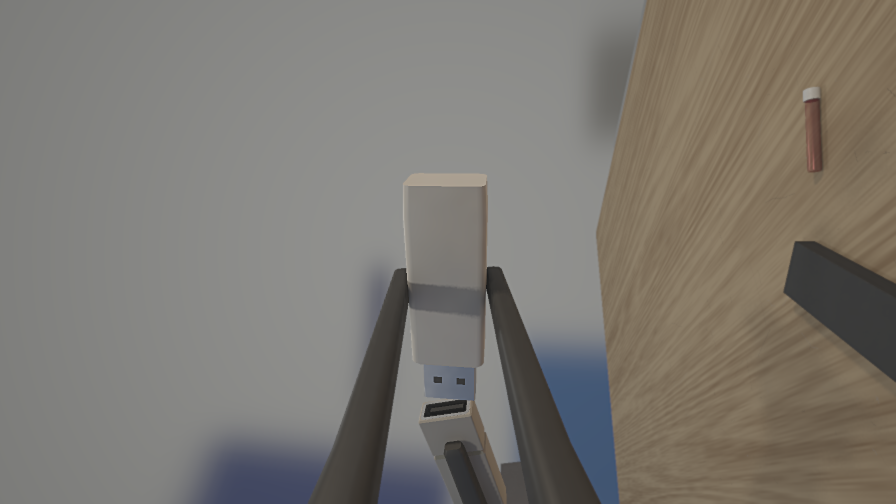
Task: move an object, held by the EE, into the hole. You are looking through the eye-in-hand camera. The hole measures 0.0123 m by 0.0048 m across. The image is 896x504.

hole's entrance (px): (445, 408)
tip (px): (450, 392)
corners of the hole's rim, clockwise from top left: (426, 404), (467, 398), (466, 411), (423, 417)
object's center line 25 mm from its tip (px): (448, 302)
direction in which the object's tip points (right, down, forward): [0.02, 0.92, 0.40]
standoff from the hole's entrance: 13.6 mm
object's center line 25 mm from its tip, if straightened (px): (417, 305)
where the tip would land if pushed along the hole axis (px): (466, 433)
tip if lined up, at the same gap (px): (430, 370)
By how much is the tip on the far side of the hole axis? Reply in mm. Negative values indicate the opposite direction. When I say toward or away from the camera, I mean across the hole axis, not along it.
-11.6
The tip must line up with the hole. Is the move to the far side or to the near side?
far side
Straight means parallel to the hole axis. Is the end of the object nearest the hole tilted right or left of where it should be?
left
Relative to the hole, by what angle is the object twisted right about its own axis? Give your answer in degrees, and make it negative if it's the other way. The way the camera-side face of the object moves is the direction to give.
-0.3
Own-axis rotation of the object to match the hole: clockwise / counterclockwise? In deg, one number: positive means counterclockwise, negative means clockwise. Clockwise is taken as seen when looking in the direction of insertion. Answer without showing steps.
0.3
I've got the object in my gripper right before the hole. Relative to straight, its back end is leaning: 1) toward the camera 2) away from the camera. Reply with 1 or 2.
1
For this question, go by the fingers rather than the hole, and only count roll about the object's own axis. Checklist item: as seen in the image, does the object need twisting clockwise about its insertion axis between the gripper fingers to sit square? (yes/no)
No
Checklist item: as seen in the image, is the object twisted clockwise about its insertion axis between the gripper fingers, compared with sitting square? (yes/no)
Yes
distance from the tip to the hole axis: 11.9 mm
